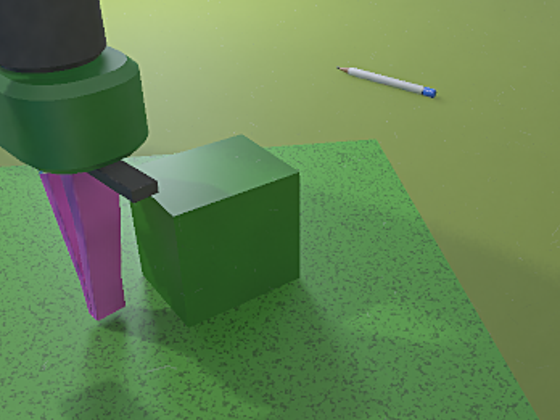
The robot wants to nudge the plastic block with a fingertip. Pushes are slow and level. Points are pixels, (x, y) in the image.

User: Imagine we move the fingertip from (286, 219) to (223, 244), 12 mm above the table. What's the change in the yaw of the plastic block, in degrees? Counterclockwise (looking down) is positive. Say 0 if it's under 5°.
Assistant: 11
